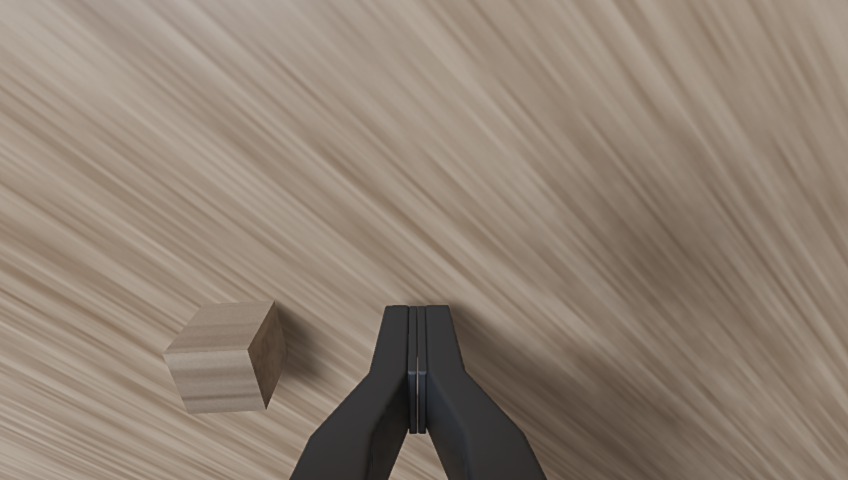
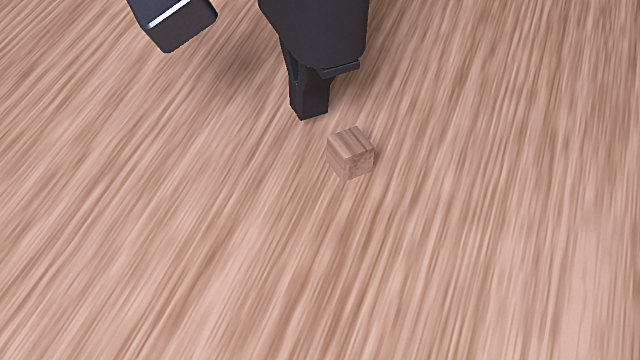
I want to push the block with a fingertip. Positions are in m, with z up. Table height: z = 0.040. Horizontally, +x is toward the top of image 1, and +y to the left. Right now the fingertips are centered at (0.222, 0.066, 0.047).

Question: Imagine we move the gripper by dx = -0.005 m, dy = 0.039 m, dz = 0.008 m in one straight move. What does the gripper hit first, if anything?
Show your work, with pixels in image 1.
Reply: Path of the gripper's tip: (417, 333) to (278, 366)
Height above the table: 0.007 m to 0.015 m
After 0.033 m, a finger hits the block at (265, 408).
Answer: The block
